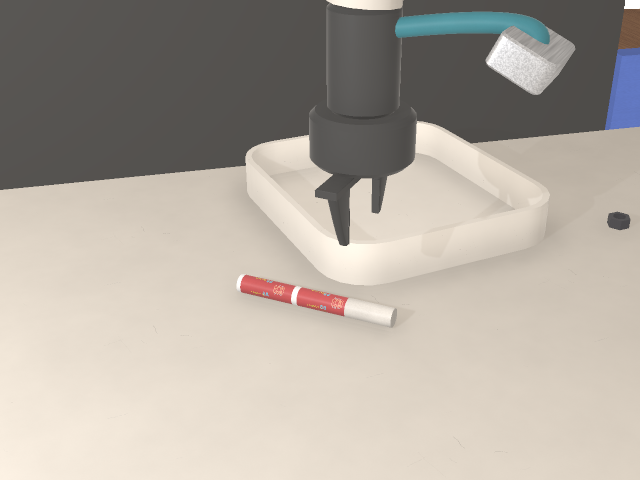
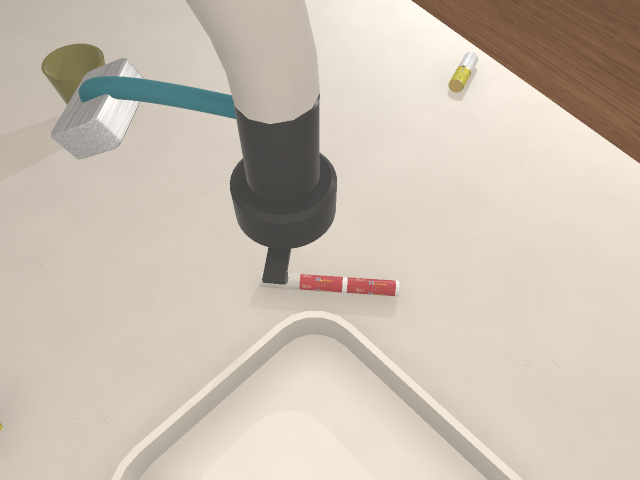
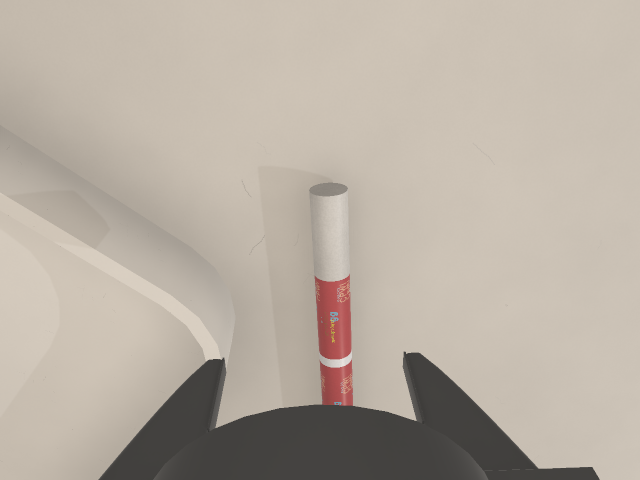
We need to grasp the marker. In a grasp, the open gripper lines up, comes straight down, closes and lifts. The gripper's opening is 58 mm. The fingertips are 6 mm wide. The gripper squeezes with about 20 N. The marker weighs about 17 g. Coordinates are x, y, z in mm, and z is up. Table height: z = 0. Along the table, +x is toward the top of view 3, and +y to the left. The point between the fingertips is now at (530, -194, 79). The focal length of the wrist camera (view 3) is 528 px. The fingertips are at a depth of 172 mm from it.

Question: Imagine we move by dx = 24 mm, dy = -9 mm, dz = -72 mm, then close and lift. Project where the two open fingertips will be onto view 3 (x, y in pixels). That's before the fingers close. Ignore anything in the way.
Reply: (265, 210) and (400, 206)

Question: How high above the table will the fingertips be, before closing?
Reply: 7 mm

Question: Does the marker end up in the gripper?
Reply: Yes

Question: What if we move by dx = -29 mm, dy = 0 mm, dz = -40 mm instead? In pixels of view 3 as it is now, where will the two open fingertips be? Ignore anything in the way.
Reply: (243, 358) and (382, 353)

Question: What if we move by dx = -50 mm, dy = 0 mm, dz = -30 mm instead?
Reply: (244, 414) and (382, 409)
